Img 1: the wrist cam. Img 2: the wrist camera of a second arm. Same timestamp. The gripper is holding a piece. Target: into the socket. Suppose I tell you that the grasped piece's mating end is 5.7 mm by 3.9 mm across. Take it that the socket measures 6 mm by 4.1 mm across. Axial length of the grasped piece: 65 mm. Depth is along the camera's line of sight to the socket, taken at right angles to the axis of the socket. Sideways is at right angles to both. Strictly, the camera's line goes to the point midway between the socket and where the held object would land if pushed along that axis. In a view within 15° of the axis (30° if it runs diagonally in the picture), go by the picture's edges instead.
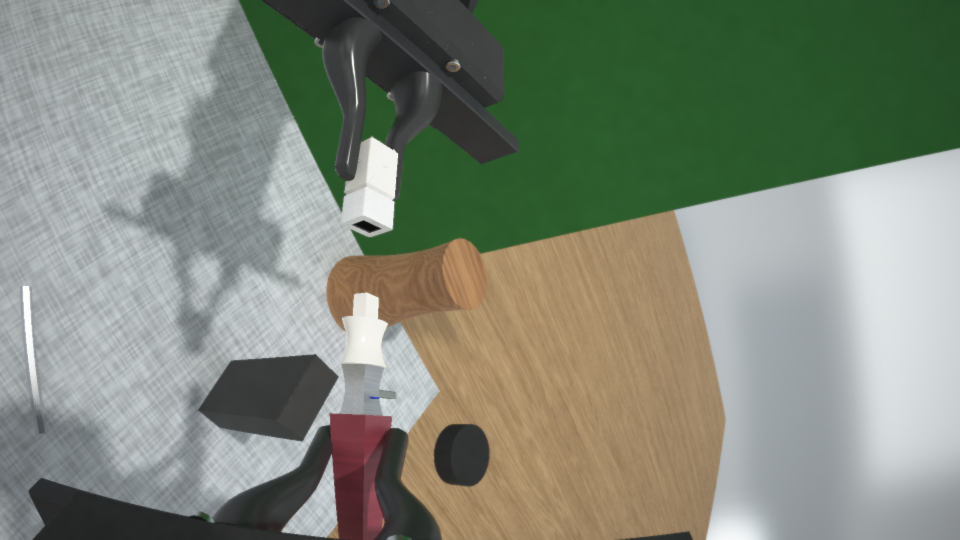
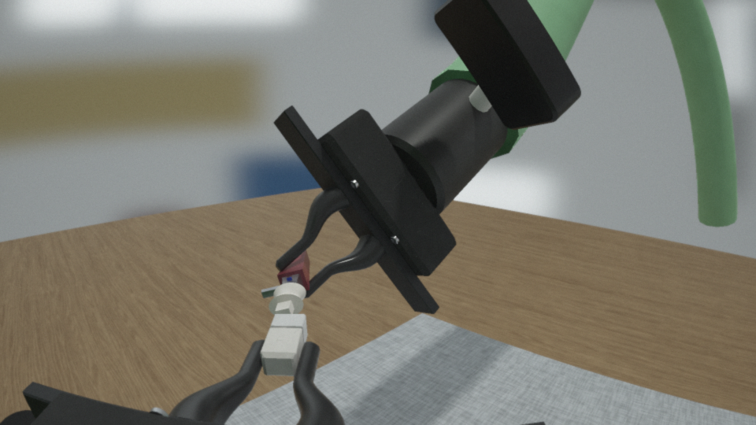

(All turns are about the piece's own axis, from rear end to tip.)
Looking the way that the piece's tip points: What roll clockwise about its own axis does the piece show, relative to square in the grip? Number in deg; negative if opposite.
-21

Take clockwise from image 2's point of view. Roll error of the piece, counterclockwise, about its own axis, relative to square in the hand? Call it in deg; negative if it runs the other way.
-21

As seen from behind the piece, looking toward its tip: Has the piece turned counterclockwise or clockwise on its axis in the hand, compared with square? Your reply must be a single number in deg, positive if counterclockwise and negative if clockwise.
+21

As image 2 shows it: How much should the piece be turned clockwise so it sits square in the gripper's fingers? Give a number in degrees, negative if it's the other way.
-21
